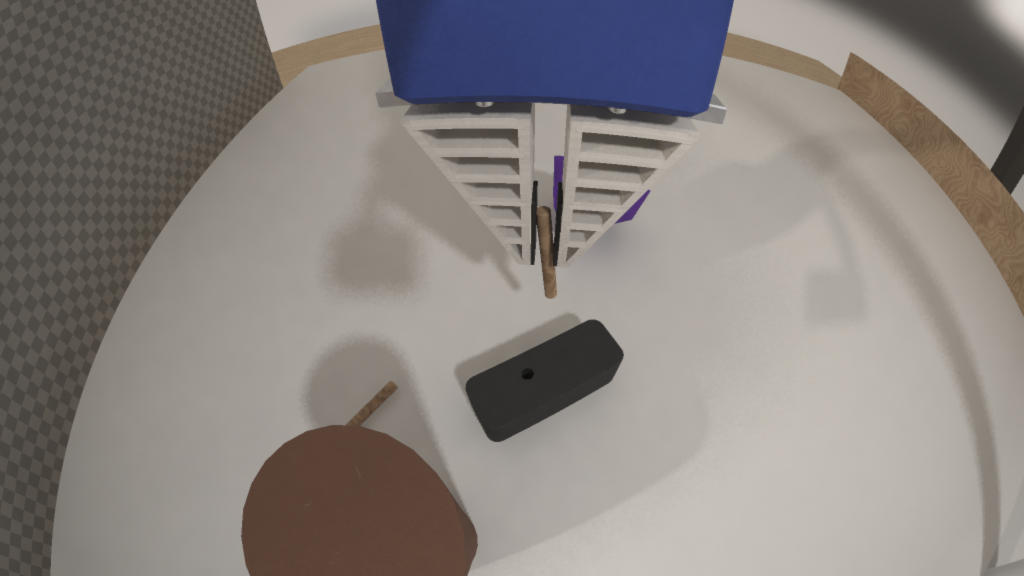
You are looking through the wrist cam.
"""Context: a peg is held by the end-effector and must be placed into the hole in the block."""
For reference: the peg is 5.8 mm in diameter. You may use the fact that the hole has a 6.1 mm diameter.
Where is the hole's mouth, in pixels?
(527, 373)

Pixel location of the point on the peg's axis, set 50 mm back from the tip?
(543, 215)

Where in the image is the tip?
(550, 294)

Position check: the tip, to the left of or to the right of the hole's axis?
right

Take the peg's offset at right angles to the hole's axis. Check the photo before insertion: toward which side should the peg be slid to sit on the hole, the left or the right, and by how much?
The left, 8.5 mm

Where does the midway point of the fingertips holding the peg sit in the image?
(544, 254)

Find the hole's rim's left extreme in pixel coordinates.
(521, 373)

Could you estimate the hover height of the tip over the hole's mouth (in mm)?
18.5 mm

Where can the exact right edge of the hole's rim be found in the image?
(533, 374)

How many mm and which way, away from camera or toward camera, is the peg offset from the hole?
33.2 mm away from the camera.

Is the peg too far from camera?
Yes

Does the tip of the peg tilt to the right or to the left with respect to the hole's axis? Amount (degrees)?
right, 6 deg

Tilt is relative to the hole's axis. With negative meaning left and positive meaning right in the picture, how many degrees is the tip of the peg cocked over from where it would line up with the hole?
6°
